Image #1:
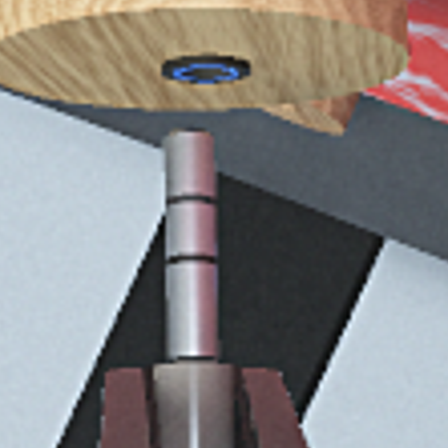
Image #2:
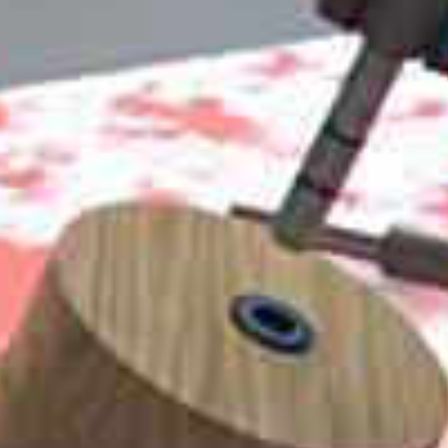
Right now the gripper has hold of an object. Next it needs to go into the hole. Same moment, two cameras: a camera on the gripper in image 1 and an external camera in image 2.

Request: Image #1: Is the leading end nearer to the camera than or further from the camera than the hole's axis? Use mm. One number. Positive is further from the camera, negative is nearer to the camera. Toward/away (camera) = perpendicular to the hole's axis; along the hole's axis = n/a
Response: -4.0
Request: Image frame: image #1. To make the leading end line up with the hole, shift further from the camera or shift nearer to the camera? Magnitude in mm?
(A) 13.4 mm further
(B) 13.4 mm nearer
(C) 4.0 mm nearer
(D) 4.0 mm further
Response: D
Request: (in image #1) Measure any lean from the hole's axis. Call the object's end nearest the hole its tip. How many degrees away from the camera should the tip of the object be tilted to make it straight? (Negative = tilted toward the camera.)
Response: -6°
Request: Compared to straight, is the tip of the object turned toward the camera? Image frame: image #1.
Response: No
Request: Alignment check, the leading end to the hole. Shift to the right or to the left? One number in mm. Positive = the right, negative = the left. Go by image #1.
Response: 2.3
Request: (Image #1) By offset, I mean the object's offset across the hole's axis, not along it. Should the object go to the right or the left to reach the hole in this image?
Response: The right
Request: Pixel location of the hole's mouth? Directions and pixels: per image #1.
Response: (206, 73)
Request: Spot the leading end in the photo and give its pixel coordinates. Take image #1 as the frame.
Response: (188, 131)
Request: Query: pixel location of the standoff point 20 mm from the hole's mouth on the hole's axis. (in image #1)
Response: (208, 224)
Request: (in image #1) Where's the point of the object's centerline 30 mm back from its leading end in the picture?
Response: (193, 367)
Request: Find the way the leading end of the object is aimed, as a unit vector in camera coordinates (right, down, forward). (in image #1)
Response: [0.00, -0.99, 0.14]
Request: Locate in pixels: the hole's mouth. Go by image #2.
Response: (273, 320)
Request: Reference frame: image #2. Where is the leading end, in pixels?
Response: (287, 245)
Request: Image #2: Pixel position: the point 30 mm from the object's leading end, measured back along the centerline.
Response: (388, 43)
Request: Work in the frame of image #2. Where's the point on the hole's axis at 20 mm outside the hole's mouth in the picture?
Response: (338, 191)
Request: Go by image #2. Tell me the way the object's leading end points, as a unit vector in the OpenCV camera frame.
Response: [-0.45, 0.87, 0.19]
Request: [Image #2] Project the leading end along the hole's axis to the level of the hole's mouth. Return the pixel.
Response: (260, 299)
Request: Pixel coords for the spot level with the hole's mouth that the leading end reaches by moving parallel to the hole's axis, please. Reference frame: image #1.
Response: (188, 66)
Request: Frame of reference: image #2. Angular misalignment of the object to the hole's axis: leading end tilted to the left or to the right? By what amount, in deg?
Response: 0°
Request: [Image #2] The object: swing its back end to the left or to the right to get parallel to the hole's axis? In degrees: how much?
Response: 0°
